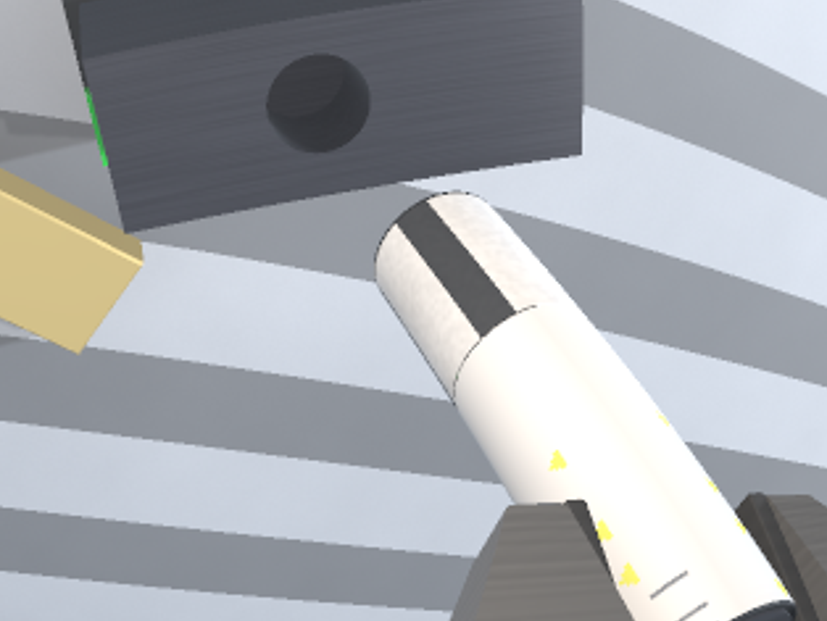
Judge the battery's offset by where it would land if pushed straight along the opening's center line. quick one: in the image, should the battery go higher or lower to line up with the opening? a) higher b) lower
b

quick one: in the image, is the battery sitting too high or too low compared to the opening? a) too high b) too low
a

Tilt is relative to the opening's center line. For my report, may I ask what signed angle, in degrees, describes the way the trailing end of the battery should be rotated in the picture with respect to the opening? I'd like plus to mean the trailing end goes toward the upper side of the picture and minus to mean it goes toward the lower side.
+5.0°

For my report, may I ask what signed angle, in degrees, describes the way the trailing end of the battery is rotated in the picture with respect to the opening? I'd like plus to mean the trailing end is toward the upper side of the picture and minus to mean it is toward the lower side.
-5.0°

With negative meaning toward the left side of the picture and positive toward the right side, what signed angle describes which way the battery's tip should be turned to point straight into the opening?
+9.2°

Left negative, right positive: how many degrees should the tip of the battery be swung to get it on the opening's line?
9.2°

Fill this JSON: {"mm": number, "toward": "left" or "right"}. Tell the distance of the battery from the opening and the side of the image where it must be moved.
{"mm": 2, "toward": "left"}
